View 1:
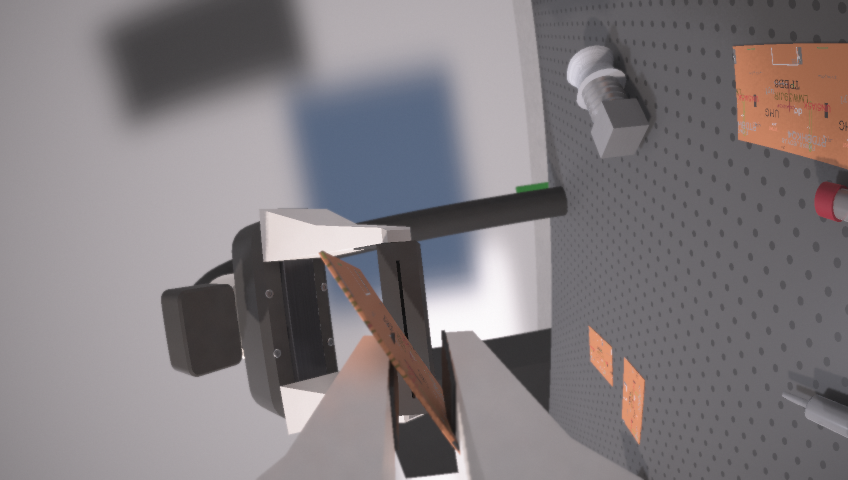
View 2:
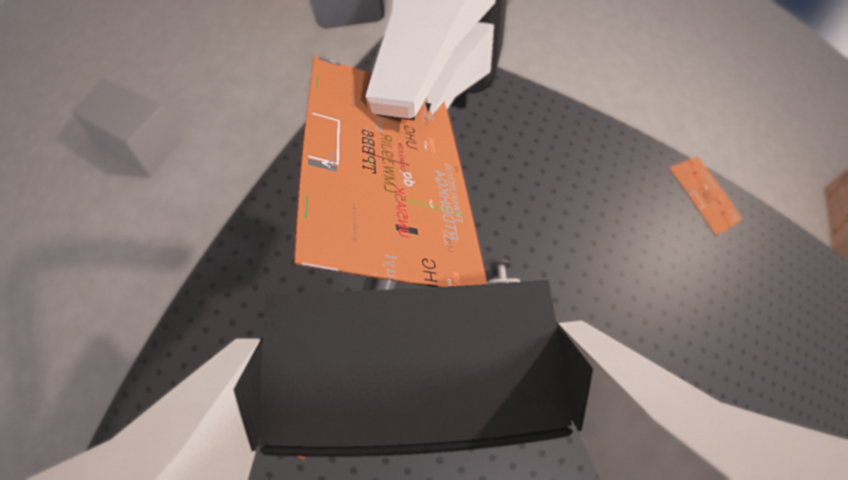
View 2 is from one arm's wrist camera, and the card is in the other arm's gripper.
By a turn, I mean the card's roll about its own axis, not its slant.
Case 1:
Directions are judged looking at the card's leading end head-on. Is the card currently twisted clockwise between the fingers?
Yes
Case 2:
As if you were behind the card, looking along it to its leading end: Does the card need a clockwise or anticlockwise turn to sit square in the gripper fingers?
Clockwise
